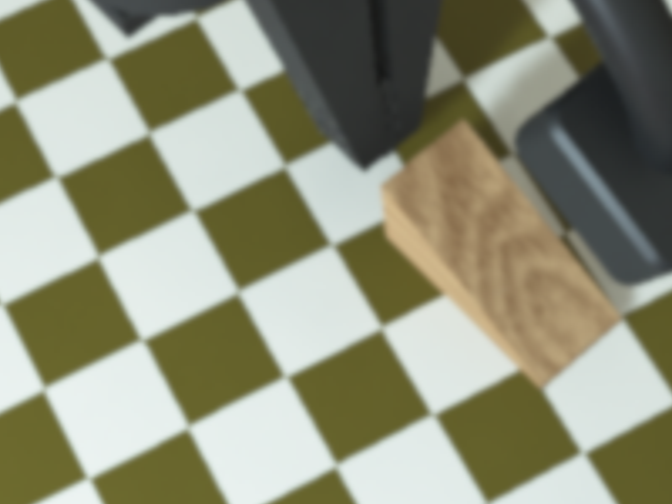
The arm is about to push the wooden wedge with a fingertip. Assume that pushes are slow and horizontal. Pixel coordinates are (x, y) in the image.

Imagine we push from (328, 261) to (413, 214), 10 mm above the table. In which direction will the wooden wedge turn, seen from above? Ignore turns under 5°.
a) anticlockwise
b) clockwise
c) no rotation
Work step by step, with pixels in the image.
In the image, it goes mostly right.
The center of mass is at (481, 241).
The push's line passes above the center of mass.
Pushing right, above the center of mass, turns it clockwise.
Answer: b
